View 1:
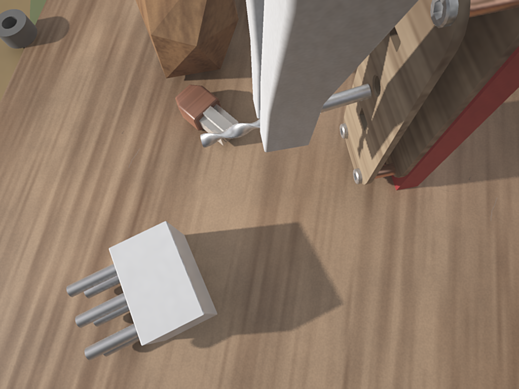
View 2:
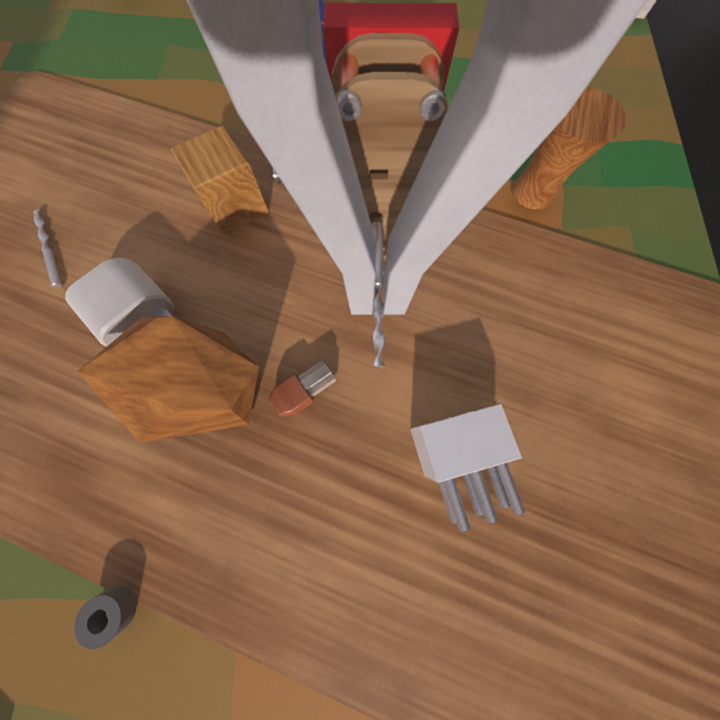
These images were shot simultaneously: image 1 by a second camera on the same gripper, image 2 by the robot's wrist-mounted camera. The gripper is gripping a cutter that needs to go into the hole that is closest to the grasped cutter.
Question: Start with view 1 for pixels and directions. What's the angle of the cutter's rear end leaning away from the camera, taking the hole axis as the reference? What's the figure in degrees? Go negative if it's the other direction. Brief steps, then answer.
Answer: If it were straight, the cutter would be seen about 71° from end-on
It's seen about 79° from end-on
Its rear end leans 79 - 71 = 8° away from the camera, so its leading end points toward the camera
Final answer: 8
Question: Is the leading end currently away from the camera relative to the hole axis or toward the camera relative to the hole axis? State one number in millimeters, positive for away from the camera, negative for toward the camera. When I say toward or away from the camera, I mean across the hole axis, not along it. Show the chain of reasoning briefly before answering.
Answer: View 1: leading end at (370, 90), hole at (376, 85)
View 2: leading end at (376, 223), hole at (375, 218)
Let g be the gap along the axis, d the offset away from view 1's camera, and s the offset downward in view 1
s ≈ 1.0 mm
In view 1 it looks 1.9 mm out along the axis: 0.94 g + 0.34 d = 1.9
In view 2 it looks 0.5 mm across the axis (right is positive): -0.58 d + 0.82 s = 0.5
Solving: g = 1.8 mm, d = 0.6 mm
Final answer: 0.6
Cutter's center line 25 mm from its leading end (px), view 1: (292, 113)
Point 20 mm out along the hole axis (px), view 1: (313, 99)
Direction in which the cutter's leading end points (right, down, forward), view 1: [0.95, -0.26, -0.16]
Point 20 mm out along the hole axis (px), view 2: (376, 263)
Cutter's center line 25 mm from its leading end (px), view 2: (377, 285)
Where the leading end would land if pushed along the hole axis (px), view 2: (376, 220)
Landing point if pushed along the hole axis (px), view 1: (376, 89)
